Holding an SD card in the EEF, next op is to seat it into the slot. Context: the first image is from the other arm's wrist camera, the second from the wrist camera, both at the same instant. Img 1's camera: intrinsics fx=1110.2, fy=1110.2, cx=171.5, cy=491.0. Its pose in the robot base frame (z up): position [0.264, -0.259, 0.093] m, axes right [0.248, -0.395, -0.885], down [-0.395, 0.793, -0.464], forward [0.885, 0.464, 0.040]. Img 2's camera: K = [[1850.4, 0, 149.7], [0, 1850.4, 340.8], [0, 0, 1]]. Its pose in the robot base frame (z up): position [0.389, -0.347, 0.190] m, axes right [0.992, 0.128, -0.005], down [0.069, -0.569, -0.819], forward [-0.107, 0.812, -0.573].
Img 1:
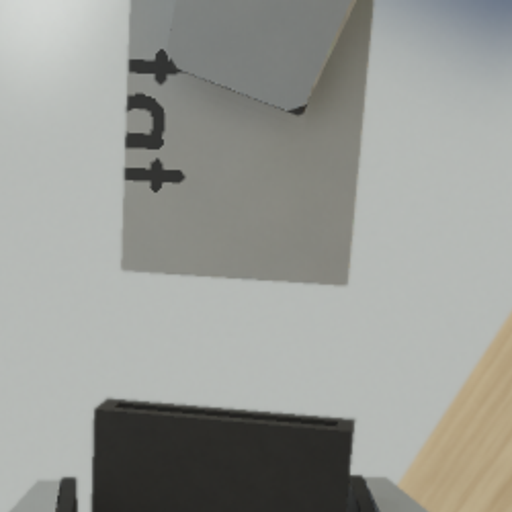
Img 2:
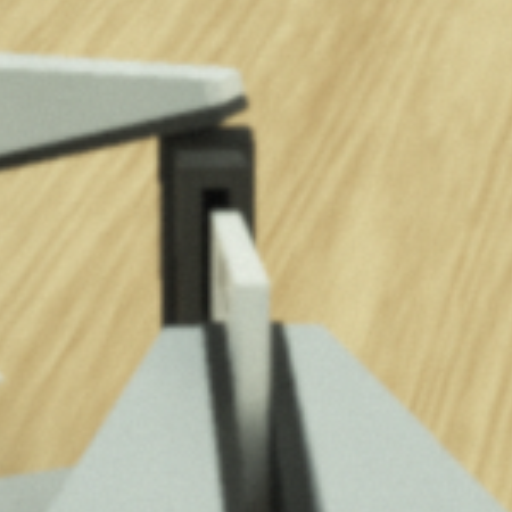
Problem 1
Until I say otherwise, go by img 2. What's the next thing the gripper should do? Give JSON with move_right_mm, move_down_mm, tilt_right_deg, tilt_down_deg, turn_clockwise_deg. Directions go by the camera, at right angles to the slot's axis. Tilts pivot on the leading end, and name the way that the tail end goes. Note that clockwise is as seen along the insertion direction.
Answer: {"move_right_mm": -0.1, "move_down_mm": 0.0, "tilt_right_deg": 0, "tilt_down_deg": 0, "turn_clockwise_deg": 0}
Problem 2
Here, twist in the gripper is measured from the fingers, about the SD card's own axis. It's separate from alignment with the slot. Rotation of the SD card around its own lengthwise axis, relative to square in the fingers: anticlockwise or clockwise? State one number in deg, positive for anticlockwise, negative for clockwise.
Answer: 0.0
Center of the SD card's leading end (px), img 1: x=233, y=277
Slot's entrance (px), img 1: x=225, y=414
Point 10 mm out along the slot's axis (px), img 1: x=230, y=323
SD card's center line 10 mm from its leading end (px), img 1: x=239, y=179
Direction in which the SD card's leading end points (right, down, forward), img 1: [-0.05, 0.96, 0.29]
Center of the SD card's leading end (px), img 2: x=226, y=359
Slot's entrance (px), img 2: x=216, y=323
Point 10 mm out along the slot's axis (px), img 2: x=222, y=347
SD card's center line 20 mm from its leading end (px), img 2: x=242, y=420
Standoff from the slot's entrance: 15 mm
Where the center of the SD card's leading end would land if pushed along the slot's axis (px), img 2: x=217, y=323
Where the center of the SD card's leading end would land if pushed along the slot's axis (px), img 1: x=225, y=414
